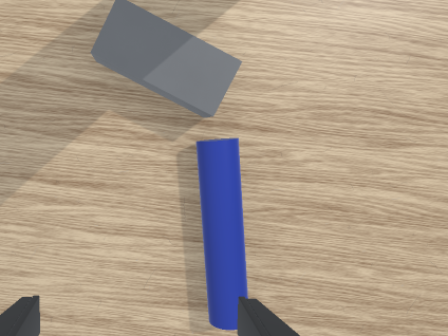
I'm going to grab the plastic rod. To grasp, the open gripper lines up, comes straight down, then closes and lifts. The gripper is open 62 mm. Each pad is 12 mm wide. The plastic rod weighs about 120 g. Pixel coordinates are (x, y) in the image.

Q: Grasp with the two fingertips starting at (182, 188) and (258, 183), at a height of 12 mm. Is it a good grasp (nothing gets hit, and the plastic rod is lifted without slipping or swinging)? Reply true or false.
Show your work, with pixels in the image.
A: Way in: clear.
The fingers overlap it by 21 mm from their tips.
Width at the pads: 32 mm
Once gripped, the pads press on it head-on.
Weight: about 120 g
Center of mass: (223, 232), 37 mm horizontally from the middle of where it's gripped
The pads can hold that.
Answer: true
